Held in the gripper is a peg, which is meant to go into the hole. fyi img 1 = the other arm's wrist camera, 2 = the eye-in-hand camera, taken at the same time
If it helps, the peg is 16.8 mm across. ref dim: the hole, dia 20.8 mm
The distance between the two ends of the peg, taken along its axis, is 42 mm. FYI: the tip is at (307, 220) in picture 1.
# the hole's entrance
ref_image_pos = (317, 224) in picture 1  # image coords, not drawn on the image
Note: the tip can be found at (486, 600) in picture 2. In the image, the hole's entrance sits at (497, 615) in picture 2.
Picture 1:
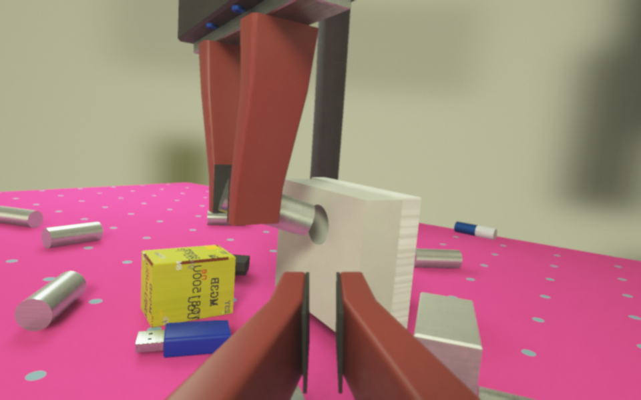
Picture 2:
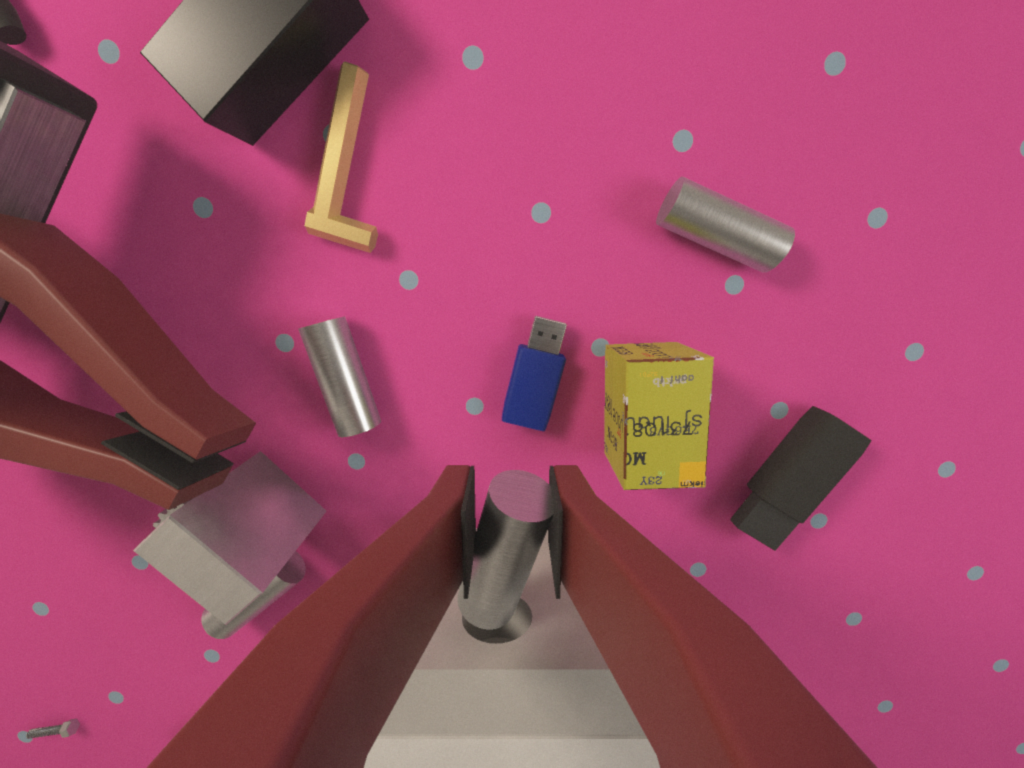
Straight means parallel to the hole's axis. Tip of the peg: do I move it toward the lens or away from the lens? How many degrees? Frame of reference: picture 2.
Toward the lens, 18°

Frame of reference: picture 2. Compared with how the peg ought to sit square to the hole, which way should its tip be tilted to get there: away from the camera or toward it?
Toward it

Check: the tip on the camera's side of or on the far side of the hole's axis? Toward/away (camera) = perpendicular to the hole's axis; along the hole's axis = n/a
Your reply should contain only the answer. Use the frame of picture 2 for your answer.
Camera's side

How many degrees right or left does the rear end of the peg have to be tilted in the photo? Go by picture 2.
13° left.

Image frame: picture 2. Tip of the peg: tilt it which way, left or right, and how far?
13° to the right
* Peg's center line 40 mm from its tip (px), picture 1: (229, 194)
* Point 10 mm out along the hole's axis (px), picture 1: (300, 225)
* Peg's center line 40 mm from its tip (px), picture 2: (521, 500)
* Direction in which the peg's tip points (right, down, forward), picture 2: [-0.24, 0.84, 0.50]
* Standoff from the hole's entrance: 7.9 mm
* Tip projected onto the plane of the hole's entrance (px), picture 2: (487, 624)
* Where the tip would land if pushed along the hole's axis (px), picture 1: (321, 219)

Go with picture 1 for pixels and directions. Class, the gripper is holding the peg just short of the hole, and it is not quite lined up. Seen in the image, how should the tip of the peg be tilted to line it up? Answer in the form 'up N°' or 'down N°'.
up 19°

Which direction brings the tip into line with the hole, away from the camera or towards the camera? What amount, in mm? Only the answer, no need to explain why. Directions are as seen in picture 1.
Away, 3.5 mm

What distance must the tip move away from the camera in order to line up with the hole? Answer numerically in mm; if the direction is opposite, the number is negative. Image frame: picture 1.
+3.5
